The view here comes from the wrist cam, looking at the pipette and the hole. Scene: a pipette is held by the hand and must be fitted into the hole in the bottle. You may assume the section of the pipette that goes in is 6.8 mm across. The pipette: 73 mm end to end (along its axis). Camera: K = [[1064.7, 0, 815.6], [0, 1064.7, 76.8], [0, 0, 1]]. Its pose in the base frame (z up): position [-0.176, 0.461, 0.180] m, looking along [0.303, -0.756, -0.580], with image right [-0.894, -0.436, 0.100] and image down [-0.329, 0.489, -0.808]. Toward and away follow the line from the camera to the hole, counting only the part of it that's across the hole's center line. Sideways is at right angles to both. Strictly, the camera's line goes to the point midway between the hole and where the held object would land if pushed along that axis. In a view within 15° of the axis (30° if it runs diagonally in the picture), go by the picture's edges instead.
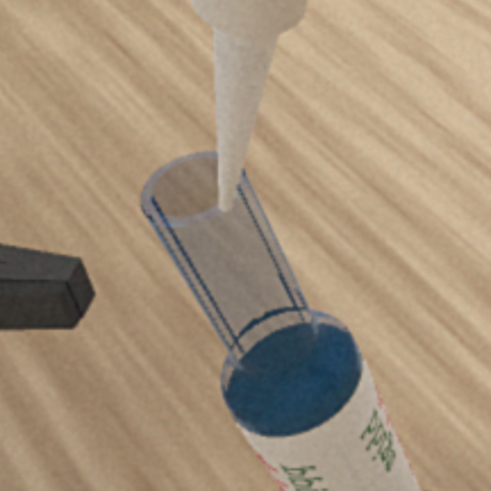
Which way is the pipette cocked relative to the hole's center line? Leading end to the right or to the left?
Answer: left
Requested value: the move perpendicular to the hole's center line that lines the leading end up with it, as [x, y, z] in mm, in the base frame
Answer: [6.3, -0.3, 0.5]
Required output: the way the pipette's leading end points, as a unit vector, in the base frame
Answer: [0.36, 0.01, -0.93]
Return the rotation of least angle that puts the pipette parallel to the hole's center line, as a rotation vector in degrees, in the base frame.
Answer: [-10, 17, -4]
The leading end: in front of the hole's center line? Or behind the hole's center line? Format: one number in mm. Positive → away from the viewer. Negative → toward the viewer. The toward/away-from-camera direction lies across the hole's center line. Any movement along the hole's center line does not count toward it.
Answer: -5.9
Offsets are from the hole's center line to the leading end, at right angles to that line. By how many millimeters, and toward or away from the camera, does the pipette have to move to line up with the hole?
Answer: 5.9 mm away from the camera.
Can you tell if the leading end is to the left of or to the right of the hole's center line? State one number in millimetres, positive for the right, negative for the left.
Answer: +2.2
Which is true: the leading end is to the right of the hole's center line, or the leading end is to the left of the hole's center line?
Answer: right
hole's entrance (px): x=192, y=186
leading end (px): x=225, y=206
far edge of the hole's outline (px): x=180, y=162
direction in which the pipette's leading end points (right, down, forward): [-0.42, 0.64, 0.64]
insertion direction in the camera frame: [-0.09, 0.69, 0.72]
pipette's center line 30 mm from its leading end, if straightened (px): x=138, y=37
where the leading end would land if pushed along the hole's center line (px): x=226, y=208
